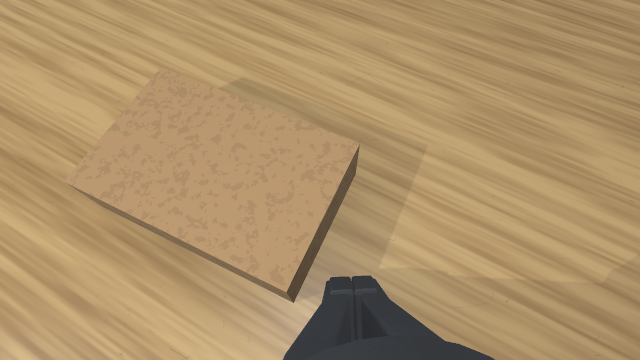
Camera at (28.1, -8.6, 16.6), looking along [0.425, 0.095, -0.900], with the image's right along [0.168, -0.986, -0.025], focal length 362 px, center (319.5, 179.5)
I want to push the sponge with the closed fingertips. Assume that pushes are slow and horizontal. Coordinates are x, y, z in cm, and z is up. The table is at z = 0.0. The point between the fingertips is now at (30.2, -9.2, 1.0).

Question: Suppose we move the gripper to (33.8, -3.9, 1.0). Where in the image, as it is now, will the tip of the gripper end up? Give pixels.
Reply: (248, 204)

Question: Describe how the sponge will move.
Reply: It slides along with almost no turn.

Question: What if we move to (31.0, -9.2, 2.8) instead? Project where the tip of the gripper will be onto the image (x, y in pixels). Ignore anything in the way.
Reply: (357, 274)
